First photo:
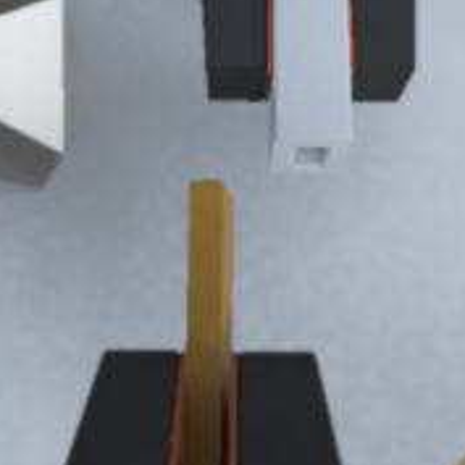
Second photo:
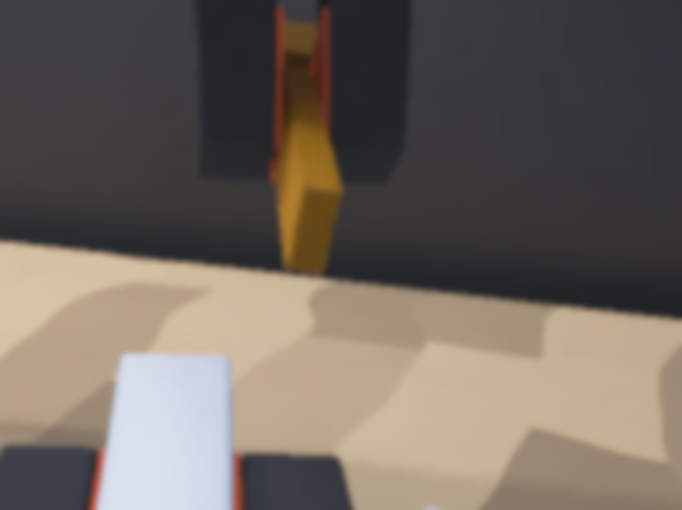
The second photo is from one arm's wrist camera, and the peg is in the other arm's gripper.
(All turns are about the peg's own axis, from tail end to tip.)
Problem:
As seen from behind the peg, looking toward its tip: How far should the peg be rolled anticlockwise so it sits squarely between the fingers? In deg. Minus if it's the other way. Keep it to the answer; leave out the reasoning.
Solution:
-7

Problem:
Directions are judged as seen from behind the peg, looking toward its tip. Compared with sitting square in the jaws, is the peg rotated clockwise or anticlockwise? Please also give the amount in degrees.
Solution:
7 degrees anticlockwise

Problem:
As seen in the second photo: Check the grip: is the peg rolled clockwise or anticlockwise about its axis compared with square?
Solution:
clockwise
